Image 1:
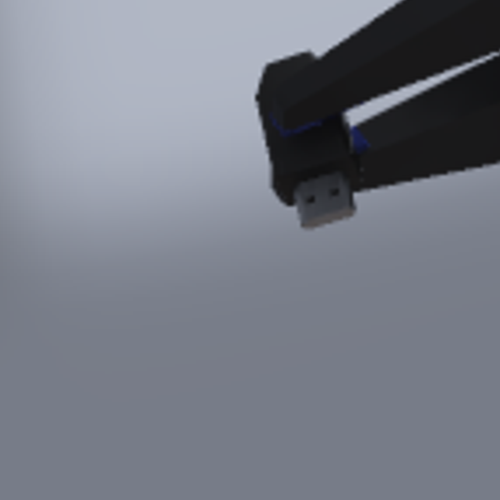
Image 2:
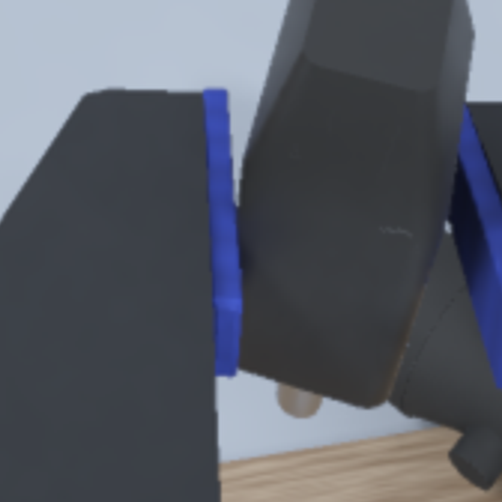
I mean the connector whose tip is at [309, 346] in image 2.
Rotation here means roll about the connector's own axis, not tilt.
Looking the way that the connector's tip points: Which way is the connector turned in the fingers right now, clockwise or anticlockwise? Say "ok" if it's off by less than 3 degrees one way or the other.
Clockwise

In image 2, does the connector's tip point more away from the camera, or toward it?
Away
